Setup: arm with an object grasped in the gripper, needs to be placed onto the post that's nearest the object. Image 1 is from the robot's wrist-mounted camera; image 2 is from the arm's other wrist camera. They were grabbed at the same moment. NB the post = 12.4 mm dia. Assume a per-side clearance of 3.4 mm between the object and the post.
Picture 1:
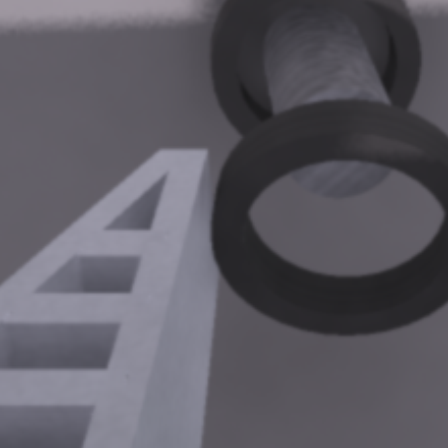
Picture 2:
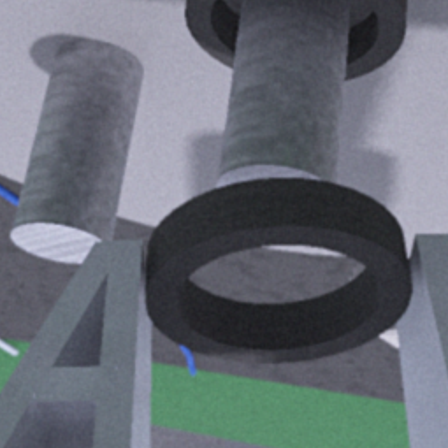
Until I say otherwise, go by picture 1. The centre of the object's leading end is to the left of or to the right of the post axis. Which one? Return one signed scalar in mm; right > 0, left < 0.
-1.3

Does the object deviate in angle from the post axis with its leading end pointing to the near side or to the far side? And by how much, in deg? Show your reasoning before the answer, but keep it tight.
Leading end at (346, 204)
10 mm back along its center line: (346, 276)
If it were straight, that would be at (362, 258)
The difference has a component of 14.1 px to the far side
At about 9.42 px/mm, that's 14.1 / 9.42 = 1.5 mm
Its tail end leans asin(1.5 / 10) = 9° that way, so its leading end points to the near side
Answer: near side, 9°

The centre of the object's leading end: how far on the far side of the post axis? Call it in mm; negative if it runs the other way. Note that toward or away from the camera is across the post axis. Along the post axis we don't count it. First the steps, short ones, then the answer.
Picture 1: leading end at (346, 204), post at (342, 144)
Picture 2: leading end at (275, 253), post at (275, 192)
Let g be the gap along the axis, d the offset away from picture 1's camera, and s the offset to the right in picture 1
s ≈ -1.3 mm
In picture 1 it looks 5.6 mm out along the axis: 0.46 g + 0.89 d + 0.01 s = 5.6
In picture 2 it looks 5.9 mm out along the axis: 0.9 g - 0.42 d + 0.11 s = 5.9
Solving: g = 7.8 mm, d = 2.3 mm
Answer: 2.3

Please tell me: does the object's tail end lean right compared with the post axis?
no
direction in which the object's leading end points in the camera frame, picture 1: [0.00, -0.62, 0.79]
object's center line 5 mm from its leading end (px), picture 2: (278, 298)
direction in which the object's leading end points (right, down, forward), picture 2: [-0.02, -0.77, 0.64]
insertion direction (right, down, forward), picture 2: [0.12, -0.87, 0.47]
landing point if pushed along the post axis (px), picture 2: (282, 182)
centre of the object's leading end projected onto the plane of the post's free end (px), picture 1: (336, 167)

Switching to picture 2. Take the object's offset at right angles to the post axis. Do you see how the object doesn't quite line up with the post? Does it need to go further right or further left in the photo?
It needs to go further left.

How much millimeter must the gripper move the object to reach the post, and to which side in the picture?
0.6 mm to the left
